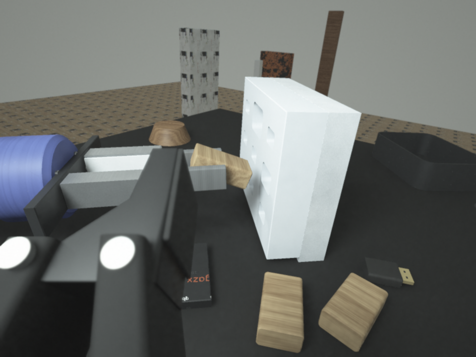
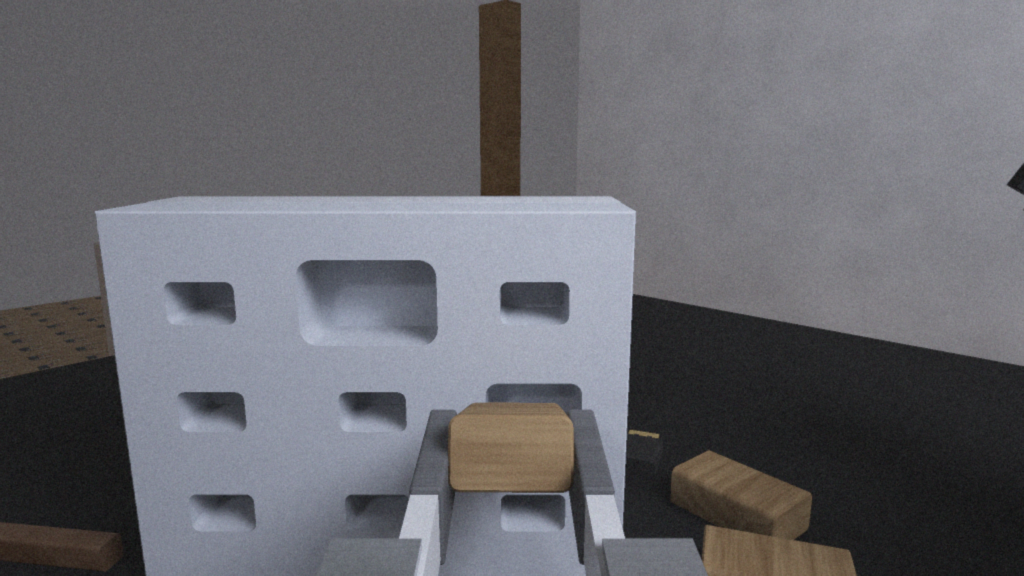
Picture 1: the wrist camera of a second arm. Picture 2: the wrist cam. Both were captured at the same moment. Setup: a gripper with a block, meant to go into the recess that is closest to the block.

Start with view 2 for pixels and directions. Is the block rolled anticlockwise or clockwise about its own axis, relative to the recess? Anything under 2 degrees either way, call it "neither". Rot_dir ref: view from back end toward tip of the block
neither
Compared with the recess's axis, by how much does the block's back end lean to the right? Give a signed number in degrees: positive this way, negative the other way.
0
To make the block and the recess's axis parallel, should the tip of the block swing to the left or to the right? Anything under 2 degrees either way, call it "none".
none
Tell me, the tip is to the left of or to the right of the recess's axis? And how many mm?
5.9 mm left
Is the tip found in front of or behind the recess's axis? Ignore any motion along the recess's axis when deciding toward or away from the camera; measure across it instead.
in front
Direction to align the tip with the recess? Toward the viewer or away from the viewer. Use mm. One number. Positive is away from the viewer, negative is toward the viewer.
+0.8
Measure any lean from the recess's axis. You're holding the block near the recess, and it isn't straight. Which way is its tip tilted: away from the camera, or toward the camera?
away
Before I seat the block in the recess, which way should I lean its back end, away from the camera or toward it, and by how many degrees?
Away from the camera, by 19 degrees.
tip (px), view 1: [246, 174]
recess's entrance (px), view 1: [265, 178]
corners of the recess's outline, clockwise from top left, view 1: [262, 160], [271, 176], [268, 197], [260, 180]
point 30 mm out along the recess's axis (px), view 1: [228, 178]
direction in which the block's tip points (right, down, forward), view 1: [0.92, 0.29, 0.28]
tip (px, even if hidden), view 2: [514, 431]
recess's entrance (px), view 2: [533, 412]
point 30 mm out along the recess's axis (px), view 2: [537, 459]
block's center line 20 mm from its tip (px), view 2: [512, 440]
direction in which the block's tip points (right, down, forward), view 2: [0.02, 0.11, 0.99]
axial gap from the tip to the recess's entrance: 14.8 mm
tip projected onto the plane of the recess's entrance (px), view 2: [514, 410]
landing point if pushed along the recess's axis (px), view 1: [264, 174]
